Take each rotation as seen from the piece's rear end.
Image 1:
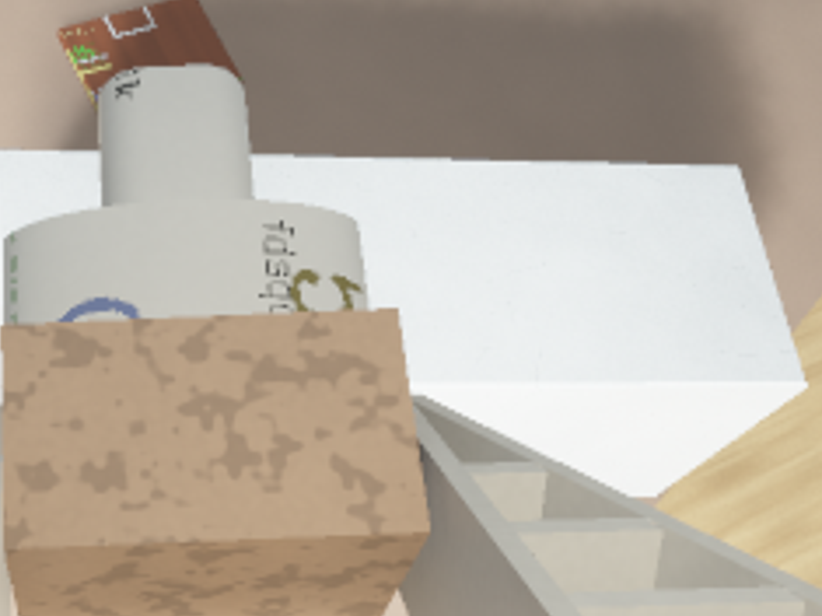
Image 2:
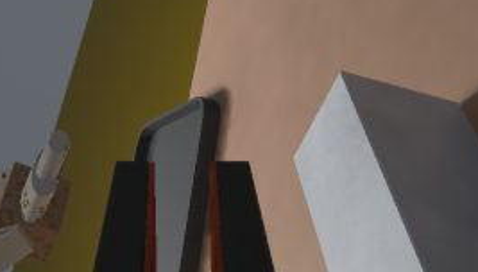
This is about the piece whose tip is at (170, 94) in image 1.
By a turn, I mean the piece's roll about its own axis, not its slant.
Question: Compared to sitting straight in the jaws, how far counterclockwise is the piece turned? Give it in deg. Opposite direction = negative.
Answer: 2

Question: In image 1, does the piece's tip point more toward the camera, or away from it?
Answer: Away
